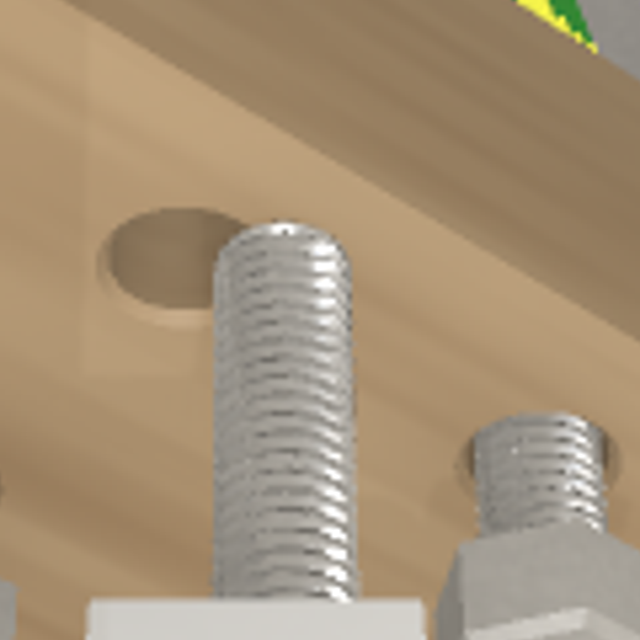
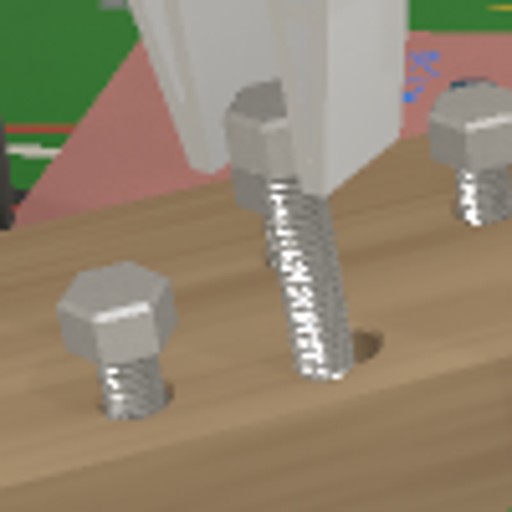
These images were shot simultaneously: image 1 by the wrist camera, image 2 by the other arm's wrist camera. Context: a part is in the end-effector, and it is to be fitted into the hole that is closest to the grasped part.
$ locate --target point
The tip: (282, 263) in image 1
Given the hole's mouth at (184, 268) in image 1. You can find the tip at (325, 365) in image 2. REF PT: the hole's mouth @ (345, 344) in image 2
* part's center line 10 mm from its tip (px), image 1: (284, 448)
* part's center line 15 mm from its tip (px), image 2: (302, 231)
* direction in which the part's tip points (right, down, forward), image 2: [0.09, 0.85, 0.51]
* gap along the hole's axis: 0.2 mm
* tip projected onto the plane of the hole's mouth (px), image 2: (325, 367)
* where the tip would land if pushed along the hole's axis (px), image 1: (282, 260)

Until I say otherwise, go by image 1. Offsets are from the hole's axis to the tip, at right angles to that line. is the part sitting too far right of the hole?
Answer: yes

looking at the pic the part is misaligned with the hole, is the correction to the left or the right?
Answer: to the left

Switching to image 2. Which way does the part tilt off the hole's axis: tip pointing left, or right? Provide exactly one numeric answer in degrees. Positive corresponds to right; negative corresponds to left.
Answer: 1
